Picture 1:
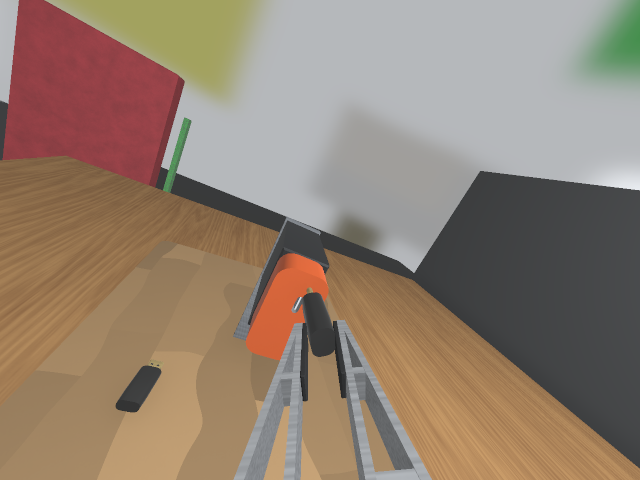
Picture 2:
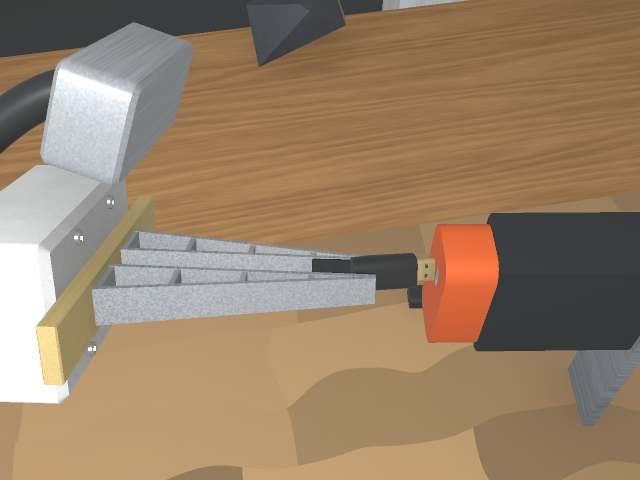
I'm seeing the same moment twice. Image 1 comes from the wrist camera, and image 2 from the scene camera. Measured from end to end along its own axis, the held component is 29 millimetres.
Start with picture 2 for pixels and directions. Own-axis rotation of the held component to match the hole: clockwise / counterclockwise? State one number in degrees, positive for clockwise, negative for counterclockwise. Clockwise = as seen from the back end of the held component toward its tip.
29
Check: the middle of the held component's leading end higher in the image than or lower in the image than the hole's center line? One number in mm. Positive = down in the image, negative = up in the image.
-3
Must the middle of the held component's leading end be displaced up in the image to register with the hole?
No
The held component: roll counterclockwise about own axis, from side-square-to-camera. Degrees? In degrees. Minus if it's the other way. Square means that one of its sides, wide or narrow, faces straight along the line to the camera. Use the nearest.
-25
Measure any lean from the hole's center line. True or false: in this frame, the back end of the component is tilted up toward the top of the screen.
False
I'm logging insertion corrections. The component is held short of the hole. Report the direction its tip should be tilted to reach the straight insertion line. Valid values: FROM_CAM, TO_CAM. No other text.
TO_CAM
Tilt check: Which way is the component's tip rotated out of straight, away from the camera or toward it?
The tip is rotated 5° away from the camera.
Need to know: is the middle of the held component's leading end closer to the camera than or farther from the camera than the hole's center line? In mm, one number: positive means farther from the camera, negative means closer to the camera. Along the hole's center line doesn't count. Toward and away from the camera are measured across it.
-8
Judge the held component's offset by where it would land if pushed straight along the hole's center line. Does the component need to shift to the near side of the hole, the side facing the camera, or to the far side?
far
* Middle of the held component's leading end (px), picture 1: (309, 295)
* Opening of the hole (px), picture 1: (297, 305)
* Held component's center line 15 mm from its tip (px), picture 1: (315, 316)
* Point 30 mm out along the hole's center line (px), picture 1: (298, 356)
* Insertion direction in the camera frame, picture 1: [-0.10, -0.31, 0.94]
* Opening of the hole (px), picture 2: (436, 277)
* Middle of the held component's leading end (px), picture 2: (434, 269)
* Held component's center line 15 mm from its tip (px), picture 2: (391, 271)
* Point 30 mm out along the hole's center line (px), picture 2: (352, 277)
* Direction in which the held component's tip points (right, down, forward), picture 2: [0.99, -0.06, 0.11]
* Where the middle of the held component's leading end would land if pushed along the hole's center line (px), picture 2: (440, 269)
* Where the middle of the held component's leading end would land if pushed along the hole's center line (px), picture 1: (309, 292)
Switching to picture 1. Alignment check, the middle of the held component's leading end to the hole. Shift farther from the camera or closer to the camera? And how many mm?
6 mm farther
